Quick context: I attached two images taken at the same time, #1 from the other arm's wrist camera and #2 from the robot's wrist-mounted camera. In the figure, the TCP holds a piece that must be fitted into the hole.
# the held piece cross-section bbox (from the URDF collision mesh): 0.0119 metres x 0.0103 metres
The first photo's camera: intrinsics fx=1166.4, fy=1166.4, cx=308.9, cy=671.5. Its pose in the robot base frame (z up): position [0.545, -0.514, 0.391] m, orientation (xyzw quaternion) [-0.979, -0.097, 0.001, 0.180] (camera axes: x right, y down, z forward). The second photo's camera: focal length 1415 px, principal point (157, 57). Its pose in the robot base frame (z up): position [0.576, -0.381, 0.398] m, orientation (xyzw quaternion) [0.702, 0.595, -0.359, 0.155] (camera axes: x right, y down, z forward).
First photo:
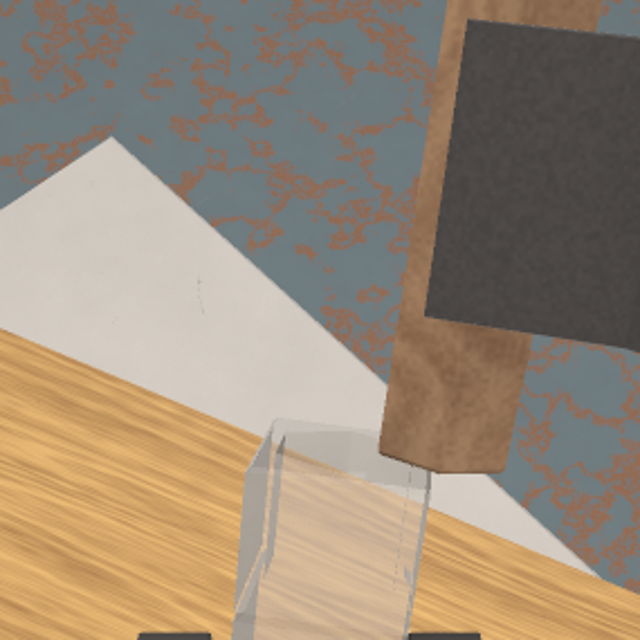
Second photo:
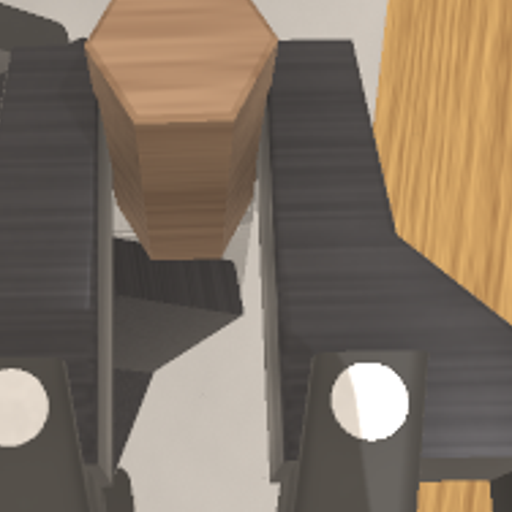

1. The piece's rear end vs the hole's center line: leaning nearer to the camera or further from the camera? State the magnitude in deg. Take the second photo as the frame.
1° nearer
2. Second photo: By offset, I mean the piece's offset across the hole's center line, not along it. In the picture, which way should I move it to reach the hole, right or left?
left
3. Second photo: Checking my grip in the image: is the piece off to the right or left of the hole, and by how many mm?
Right, 1.6 mm
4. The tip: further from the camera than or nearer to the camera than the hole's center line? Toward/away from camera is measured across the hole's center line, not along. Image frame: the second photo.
nearer
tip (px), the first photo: (441, 455)
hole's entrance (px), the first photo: (346, 450)
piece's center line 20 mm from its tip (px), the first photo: (487, 196)
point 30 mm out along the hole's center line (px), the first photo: (396, 35)
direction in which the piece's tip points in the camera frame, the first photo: [-0.12, 0.88, 0.45]
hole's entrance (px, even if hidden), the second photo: (162, 120)
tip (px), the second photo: (184, 202)
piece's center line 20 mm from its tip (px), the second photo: (183, 135)
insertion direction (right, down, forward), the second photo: [0.02, 0.36, 0.93]
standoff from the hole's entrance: 0.02 cm
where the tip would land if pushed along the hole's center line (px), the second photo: (184, 203)
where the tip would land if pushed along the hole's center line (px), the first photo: (440, 458)
